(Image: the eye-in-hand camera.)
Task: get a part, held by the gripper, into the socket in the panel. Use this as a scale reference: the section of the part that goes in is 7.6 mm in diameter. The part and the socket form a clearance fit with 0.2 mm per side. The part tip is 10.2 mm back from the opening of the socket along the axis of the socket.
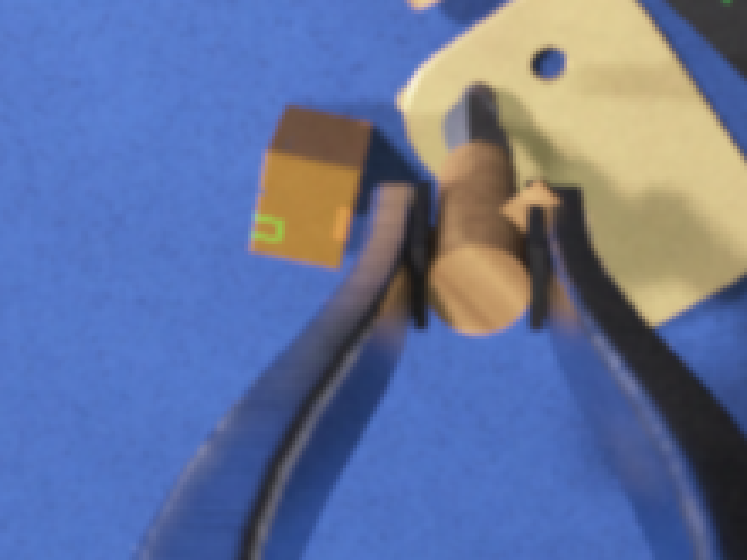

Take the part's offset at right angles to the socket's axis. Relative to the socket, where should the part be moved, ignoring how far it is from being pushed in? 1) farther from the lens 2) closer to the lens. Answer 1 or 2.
2
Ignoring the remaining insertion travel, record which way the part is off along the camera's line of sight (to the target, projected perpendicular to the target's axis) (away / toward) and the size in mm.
Away, 2.4 mm
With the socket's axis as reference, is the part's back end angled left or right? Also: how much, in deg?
0°
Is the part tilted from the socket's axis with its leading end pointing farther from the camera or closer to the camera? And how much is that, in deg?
0°
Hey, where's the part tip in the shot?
[479, 99]
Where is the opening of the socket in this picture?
[549, 64]
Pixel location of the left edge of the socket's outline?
[529, 66]
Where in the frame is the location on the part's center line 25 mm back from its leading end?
[478, 150]
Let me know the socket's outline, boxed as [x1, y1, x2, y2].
[529, 46, 568, 83]
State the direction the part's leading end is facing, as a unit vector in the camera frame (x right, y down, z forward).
[0.00, -0.47, 0.89]
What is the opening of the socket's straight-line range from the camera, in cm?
23.1 cm
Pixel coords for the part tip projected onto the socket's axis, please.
[551, 82]
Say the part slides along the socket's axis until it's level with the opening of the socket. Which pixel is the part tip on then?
[479, 81]
